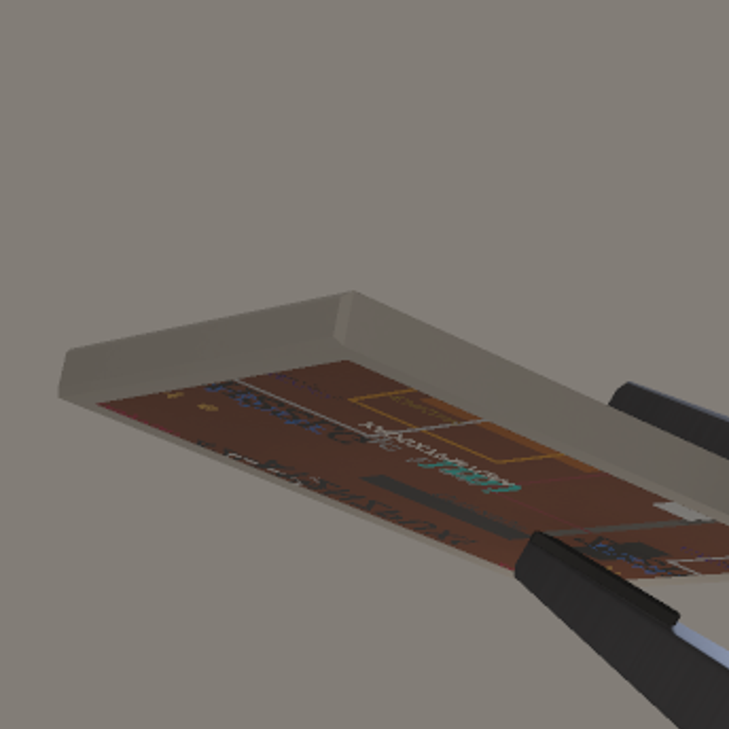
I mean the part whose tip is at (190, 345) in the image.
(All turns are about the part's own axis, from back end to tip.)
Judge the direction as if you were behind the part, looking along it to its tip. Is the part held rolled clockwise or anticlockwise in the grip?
clockwise

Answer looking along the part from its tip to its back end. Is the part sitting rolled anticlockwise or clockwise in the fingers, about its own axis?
anticlockwise
